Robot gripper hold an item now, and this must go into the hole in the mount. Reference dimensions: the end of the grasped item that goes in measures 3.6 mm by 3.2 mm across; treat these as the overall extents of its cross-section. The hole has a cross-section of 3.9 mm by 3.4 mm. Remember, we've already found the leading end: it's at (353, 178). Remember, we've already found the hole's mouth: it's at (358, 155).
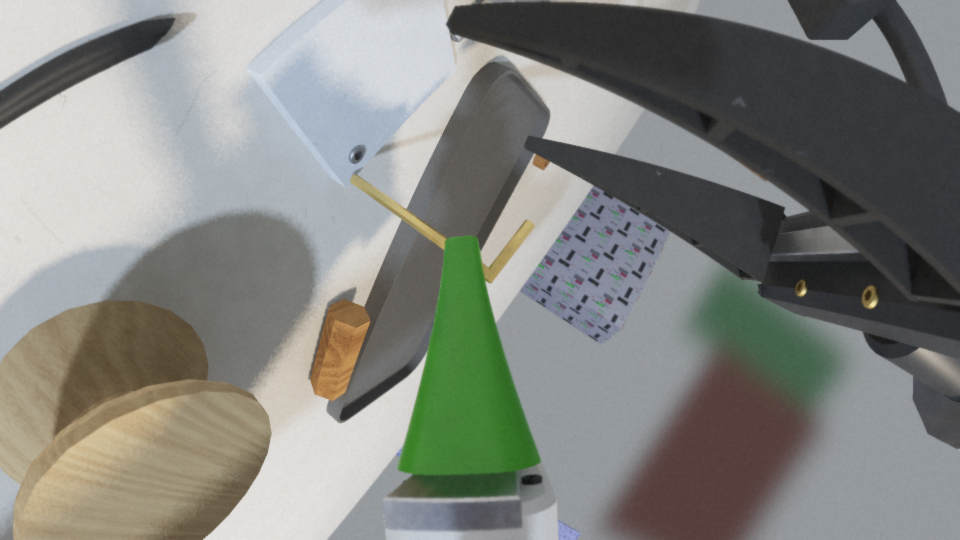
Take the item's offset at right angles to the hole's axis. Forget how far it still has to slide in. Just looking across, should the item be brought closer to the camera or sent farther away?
closer
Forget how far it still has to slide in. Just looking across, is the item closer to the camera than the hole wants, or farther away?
farther away
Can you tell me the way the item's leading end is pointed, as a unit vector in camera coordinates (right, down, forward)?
[-0.79, -0.57, 0.22]
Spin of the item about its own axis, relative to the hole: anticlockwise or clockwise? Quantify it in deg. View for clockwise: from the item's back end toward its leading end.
Unclear from this view: somewhere between 19° clockwise and 17° anticlockwise. A closer look or another angle would help.
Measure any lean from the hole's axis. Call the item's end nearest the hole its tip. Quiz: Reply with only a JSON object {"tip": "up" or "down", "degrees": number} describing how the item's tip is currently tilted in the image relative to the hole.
{"tip": "up", "degrees": 2}
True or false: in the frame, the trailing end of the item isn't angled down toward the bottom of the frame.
False
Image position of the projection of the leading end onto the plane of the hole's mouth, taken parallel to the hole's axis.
(352, 177)
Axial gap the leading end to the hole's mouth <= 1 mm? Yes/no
yes
